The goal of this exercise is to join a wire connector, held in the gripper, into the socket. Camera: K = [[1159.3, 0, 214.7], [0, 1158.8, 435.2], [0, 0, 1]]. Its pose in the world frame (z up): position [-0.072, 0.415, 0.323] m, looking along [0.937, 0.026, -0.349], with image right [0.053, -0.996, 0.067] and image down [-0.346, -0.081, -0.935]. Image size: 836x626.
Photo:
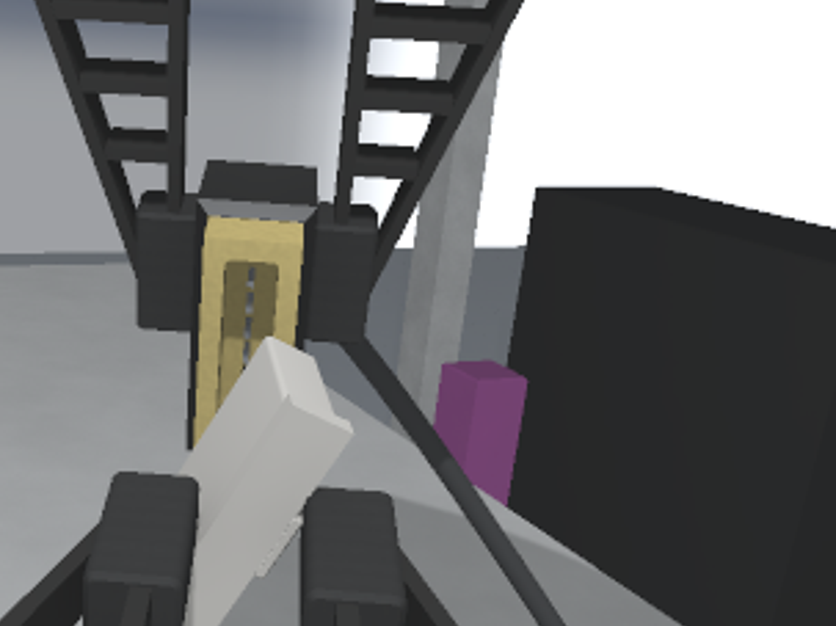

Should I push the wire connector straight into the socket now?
Not yet. Swing the wire connector's rear end 9° left, pivoting on its leading end. Twist it 27° counterclockwise, as seen from its rear end. Move the wire connector 0.9 mm right. Then slide it straight in.
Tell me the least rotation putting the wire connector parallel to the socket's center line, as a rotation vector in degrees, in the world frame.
[1, 2, -9]
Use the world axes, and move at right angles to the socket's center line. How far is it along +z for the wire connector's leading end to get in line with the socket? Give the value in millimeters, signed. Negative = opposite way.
0.1
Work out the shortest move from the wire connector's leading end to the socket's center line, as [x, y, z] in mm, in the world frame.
[0.0, -0.9, 0.1]
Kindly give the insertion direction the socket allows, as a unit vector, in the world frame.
[0.99, -0.01, 0.14]
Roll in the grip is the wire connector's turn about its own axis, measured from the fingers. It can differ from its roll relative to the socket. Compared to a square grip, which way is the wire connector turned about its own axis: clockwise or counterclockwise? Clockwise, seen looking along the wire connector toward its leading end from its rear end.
Clockwise
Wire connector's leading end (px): (226, 444)
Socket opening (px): (244, 366)
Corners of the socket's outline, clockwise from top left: (224, 259), (279, 263), (263, 463), (213, 459)
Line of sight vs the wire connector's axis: 32°
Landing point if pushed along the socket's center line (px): (236, 365)
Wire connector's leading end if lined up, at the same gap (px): (236, 445)
